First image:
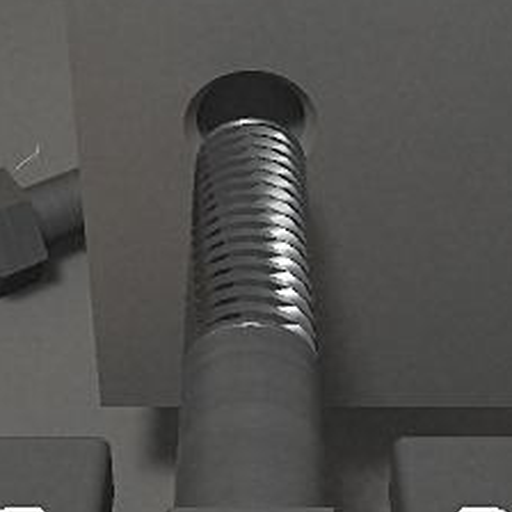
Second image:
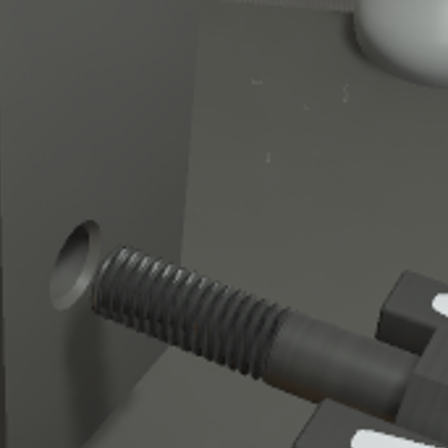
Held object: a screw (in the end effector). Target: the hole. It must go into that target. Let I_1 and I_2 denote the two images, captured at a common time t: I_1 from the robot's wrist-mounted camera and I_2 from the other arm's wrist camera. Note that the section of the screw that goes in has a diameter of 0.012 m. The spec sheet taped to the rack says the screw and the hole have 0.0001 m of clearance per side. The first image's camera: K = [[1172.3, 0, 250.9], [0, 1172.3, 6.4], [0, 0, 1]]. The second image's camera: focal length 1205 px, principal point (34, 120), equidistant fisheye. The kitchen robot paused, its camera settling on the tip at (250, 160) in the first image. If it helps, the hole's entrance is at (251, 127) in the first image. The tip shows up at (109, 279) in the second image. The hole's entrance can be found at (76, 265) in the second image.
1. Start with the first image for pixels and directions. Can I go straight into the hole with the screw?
Yes. It's lined up and straight, so push it straight in.
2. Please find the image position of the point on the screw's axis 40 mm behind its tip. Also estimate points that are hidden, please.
(251, 478)
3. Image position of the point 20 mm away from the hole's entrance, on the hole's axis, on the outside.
(251, 248)
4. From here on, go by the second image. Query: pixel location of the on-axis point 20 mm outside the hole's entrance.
(189, 310)
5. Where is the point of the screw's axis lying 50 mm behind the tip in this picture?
(414, 398)
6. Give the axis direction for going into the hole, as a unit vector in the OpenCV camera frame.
[-0.83, -0.29, 0.48]
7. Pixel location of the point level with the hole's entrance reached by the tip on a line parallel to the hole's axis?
(75, 265)
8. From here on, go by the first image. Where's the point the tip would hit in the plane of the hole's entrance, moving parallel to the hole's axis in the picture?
(250, 127)
